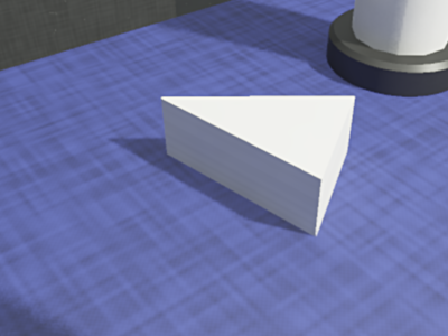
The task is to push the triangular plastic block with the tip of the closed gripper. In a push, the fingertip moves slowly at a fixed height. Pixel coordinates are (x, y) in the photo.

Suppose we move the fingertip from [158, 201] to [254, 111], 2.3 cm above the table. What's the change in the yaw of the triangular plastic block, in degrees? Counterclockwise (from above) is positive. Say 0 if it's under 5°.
-45
